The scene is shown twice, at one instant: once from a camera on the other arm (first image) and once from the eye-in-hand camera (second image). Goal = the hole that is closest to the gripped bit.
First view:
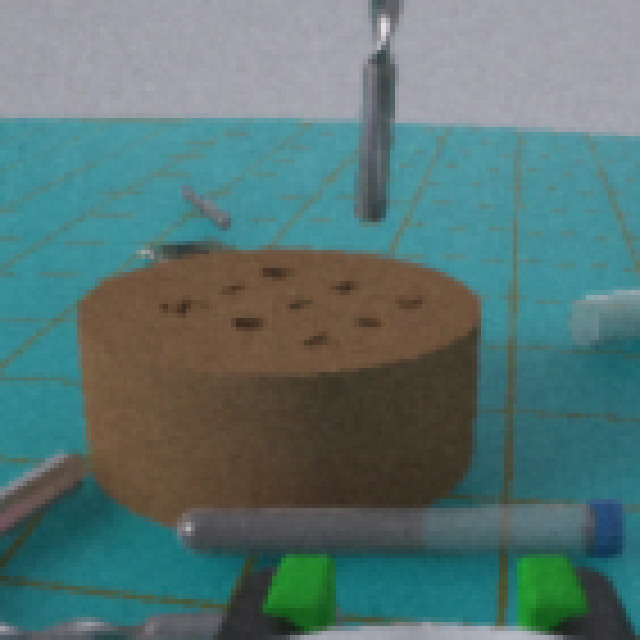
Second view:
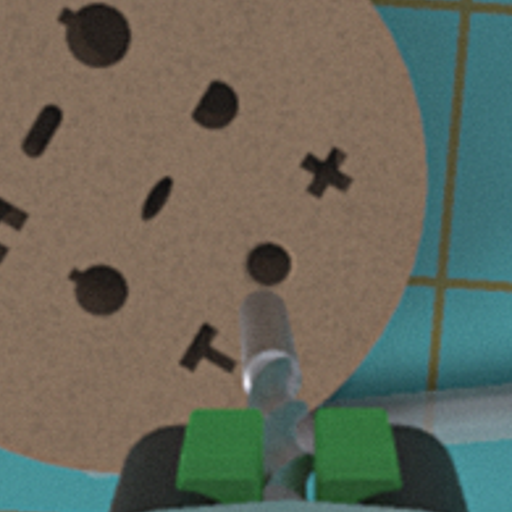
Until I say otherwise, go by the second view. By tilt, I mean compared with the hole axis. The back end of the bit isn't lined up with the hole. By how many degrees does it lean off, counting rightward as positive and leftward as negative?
+2°
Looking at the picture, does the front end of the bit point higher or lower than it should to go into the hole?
lower
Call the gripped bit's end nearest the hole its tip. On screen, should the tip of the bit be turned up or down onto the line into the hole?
up
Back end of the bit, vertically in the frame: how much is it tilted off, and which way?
2°, up
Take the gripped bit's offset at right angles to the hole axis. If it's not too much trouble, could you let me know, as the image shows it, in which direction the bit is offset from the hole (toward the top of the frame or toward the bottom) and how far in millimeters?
Toward the bottom of the frame, 1.3 mm
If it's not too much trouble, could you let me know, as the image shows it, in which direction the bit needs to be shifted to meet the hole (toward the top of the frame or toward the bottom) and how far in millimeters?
Toward the top of the frame, 1.3 mm
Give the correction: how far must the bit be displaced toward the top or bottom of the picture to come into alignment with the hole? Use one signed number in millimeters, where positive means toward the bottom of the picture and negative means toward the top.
-1.3 mm
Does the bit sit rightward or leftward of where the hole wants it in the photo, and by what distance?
Leftward, 0.9 mm
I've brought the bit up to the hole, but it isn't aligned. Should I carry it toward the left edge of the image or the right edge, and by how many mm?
The right edge, 0.9 mm
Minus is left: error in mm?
-0.9 mm
